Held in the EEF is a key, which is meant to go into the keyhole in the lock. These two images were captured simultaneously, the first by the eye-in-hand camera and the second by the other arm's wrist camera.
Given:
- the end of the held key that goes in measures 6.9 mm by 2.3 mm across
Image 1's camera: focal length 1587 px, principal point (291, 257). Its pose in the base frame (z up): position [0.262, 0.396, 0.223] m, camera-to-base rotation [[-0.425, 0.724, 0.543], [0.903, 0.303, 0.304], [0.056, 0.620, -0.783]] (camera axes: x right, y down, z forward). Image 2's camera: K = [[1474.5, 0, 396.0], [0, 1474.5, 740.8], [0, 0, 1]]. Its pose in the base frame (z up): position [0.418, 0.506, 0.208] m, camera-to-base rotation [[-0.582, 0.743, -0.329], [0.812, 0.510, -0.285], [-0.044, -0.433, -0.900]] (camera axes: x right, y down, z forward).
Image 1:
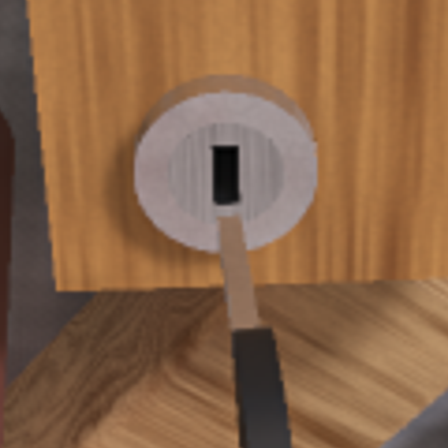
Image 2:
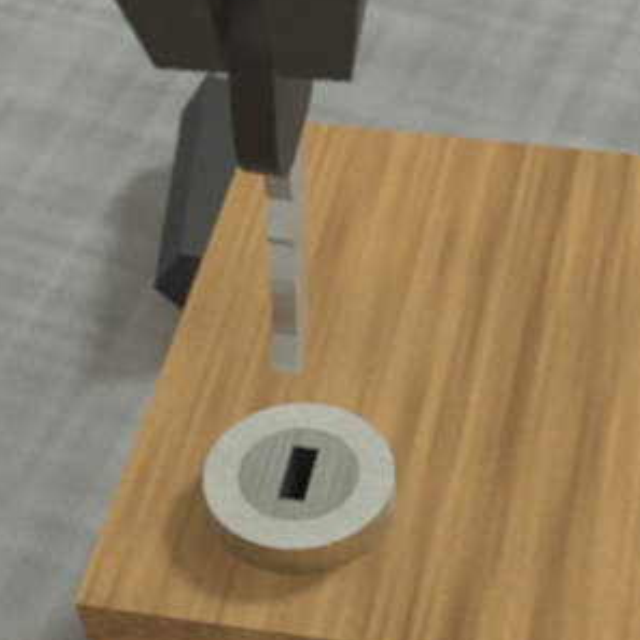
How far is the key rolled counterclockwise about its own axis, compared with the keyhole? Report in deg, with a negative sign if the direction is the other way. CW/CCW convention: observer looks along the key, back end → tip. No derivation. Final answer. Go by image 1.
2
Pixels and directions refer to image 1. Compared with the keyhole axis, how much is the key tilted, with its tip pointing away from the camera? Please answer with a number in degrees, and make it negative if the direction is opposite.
0
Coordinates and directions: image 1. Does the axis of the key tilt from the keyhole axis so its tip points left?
Yes
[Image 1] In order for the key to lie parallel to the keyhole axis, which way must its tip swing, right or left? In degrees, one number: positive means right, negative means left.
4
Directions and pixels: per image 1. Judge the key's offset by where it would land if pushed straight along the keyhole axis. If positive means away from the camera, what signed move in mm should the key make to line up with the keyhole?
+1.5 mm
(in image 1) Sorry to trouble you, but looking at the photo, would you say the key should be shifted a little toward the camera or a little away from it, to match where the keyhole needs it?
away
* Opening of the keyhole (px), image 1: (226, 174)
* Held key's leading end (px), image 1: (228, 229)
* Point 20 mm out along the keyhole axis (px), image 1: (230, 275)
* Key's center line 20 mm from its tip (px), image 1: (247, 345)
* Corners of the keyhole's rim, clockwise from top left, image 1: (211, 145), (238, 144), (240, 203), (213, 204)
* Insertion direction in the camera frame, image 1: [-0.06, -0.54, 0.84]
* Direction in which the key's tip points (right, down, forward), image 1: [-0.12, -0.54, 0.83]
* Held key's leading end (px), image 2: (290, 365)
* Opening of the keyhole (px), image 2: (298, 473)
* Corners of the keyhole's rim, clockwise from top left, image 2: (293, 445), (319, 448), (304, 502), (277, 498)
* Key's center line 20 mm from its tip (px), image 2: (284, 195)
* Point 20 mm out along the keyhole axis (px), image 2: (281, 328)
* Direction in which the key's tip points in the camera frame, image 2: [-0.03, 0.51, 0.86]
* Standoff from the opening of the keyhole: 13.9 mm
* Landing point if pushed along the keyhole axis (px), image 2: (301, 462)
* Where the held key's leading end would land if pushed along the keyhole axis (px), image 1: (225, 162)
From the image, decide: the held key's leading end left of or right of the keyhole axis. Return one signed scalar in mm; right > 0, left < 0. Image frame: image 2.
0.5
